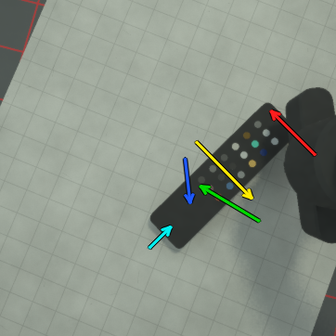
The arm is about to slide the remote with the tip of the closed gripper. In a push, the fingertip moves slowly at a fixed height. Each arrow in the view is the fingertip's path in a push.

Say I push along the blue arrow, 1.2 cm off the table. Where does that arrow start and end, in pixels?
From (185, 159) to (190, 202)

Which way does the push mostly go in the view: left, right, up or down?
down

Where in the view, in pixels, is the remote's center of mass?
(222, 174)

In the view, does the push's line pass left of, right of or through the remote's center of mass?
Left of it

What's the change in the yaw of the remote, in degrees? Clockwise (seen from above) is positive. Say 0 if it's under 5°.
-17
